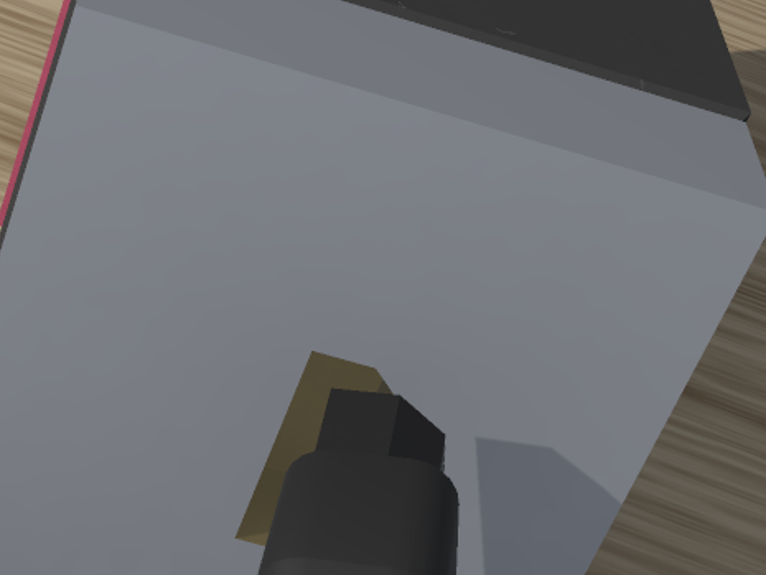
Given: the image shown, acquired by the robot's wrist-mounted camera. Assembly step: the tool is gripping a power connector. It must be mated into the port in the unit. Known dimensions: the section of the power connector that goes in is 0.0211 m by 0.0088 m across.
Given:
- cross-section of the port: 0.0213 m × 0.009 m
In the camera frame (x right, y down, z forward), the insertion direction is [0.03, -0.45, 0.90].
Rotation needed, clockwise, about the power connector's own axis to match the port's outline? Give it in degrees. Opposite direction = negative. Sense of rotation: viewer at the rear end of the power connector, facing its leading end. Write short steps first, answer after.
Across its leading end, its midline runs from x=330, y=498 to x=442, y=511
Matched to the port, that would run from x=333, y=484 to x=439, y=525
So it's rolled about 18° counterclockwise
Answer: 18
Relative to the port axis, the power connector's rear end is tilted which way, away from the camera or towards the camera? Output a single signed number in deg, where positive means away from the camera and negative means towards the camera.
-4
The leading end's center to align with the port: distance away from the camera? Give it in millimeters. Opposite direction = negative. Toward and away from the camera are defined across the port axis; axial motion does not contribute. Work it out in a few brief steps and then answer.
Leading end at x=386, y=505, port at x=323, y=461
Gap along the axis ≈ 9.6 mm
Pushed straight in, it lands at x=385, y=421
Its miss has a component of 40.4 px towards the camera
Scale that way ≈ 9.37 px/mm
Offset = 40.4 / 9.37 = 4.3 mm
Answer: 4.3
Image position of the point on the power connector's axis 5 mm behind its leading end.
x=378, y=548
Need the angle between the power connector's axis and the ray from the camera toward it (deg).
40°
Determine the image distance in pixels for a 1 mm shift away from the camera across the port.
9.3
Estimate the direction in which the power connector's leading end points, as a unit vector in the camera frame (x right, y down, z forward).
[0.17, -0.38, 0.91]
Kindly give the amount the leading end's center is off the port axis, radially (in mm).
6.7 mm
